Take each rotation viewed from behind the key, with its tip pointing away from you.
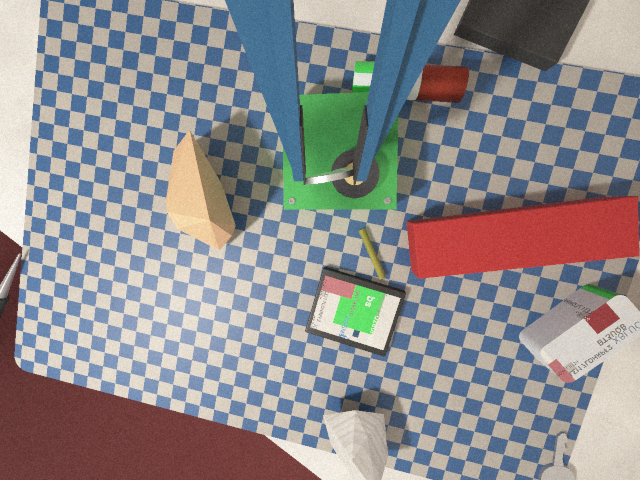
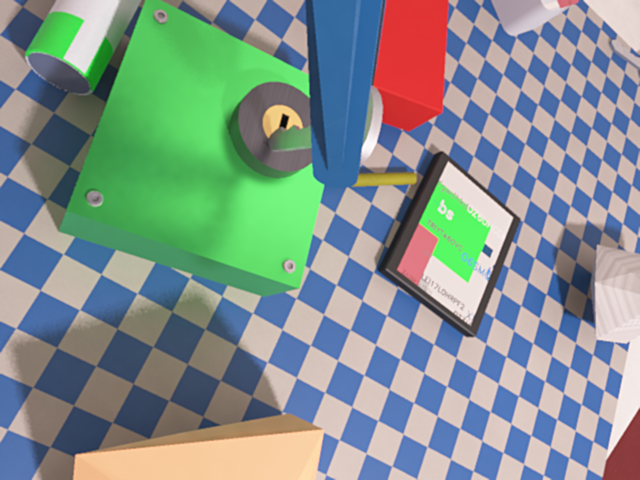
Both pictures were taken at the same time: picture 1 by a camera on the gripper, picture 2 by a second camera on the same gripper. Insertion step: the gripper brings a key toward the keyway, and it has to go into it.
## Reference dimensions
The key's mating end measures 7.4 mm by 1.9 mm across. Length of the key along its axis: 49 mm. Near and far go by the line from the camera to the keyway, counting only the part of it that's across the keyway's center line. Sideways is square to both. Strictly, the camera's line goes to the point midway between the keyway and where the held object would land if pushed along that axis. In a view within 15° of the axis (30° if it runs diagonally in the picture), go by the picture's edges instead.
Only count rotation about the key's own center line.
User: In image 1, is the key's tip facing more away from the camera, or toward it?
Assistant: Away
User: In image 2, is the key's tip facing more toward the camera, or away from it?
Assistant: Away
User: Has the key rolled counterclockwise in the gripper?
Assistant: Yes
